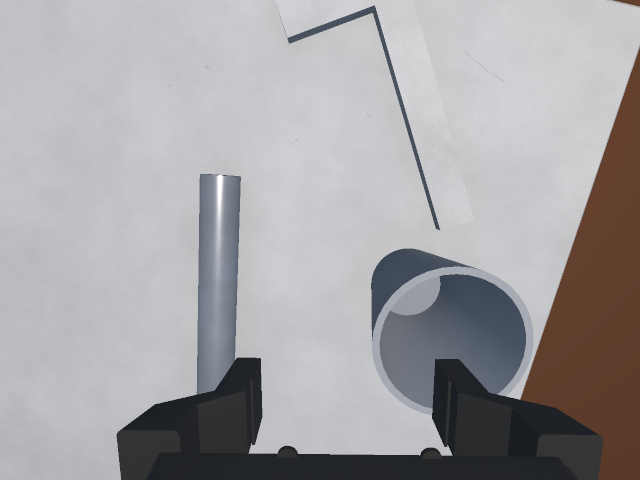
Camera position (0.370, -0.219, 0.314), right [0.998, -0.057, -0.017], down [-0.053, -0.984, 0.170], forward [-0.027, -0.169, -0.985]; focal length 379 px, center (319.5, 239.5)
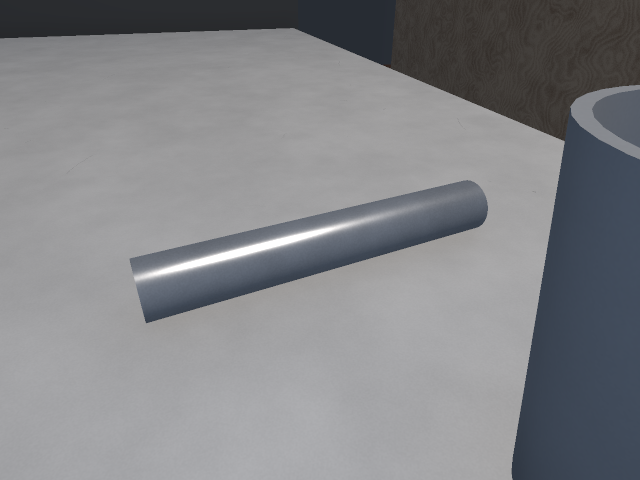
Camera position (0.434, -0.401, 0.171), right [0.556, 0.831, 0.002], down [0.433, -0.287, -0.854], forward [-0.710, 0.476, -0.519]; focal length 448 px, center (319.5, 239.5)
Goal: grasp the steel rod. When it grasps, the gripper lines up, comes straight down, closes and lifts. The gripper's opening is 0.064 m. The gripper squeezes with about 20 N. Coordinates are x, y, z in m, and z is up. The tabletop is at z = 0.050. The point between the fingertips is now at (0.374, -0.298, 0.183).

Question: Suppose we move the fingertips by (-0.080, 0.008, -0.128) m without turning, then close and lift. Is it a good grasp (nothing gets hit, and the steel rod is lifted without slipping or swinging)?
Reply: Yes.

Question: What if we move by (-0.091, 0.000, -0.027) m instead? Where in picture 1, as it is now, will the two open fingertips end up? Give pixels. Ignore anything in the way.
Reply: (71, 363) and (213, 364)

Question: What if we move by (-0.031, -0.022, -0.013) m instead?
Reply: (197, 422) and (349, 423)
